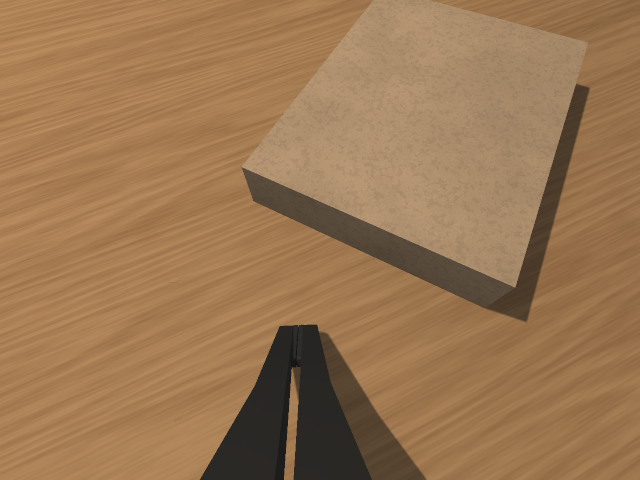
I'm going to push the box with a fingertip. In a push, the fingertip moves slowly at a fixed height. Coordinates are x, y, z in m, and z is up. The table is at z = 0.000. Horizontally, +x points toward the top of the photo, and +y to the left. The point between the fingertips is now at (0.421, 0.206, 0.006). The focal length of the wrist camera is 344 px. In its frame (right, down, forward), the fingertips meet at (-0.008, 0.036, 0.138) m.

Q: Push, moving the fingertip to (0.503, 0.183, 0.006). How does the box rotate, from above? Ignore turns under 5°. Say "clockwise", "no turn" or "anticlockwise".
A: clockwise

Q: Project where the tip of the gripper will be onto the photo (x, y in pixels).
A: (348, 165)

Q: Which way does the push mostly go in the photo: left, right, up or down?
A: up

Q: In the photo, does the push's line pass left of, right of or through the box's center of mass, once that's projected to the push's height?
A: Left of it

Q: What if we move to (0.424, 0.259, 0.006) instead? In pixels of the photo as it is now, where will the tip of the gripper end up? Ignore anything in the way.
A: (168, 320)

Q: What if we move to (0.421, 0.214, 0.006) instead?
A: (278, 328)
